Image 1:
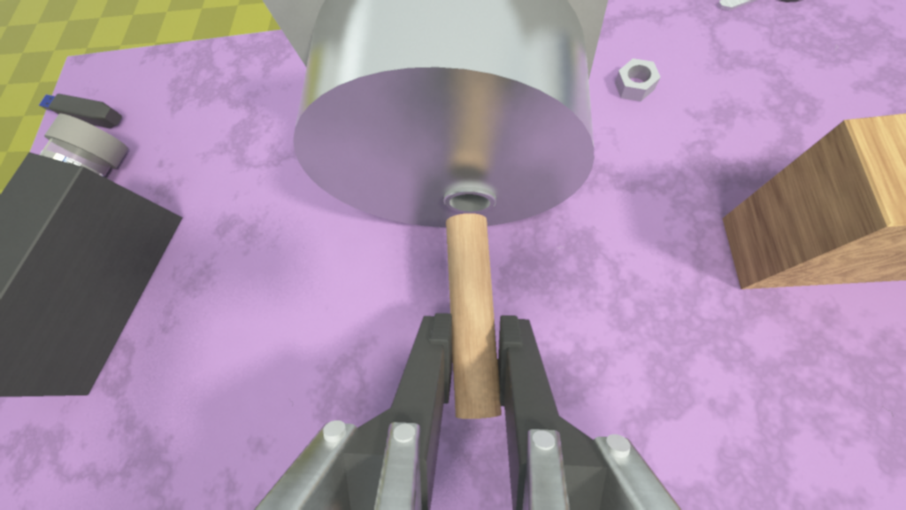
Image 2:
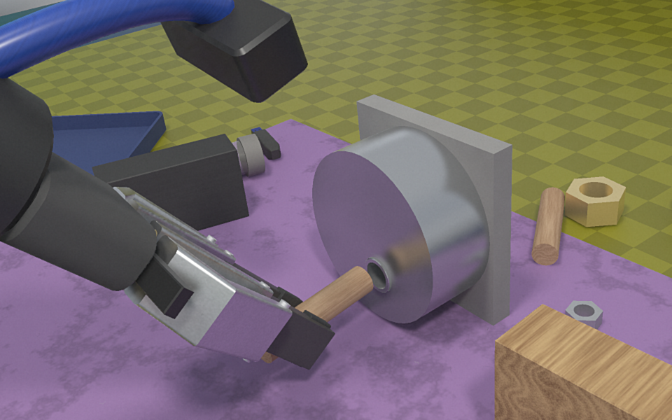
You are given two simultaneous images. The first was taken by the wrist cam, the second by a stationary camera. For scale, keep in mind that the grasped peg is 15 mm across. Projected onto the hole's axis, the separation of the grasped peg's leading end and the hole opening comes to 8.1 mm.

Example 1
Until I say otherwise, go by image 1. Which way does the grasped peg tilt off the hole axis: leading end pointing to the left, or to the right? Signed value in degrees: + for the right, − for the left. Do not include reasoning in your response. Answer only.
-5

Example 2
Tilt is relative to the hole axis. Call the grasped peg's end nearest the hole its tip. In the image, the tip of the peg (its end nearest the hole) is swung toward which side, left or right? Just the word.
left

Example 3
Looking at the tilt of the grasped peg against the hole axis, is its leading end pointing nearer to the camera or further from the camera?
Nearer

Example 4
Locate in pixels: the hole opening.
[469, 203]

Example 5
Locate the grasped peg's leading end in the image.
[466, 221]

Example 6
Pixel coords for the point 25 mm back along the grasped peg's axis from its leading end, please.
[470, 288]

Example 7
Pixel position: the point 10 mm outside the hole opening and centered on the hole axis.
[469, 227]

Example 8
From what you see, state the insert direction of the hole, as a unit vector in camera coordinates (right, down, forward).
[0.04, -0.95, 0.31]

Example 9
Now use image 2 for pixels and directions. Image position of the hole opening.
[376, 275]

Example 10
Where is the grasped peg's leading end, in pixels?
[362, 278]

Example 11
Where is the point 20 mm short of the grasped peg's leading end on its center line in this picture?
[334, 298]

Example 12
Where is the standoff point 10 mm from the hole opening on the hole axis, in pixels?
[361, 283]

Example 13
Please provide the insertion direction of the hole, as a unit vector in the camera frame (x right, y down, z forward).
[0.79, -0.38, 0.49]

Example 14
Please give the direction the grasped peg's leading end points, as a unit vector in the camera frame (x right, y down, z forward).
[0.73, -0.45, 0.52]

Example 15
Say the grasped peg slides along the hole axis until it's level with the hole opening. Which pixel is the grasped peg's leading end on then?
[375, 272]

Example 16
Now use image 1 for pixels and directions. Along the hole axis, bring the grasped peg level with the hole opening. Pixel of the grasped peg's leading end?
[466, 201]

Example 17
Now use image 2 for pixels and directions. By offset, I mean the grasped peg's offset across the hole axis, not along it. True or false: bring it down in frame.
True

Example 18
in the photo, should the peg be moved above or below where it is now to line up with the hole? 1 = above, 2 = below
2
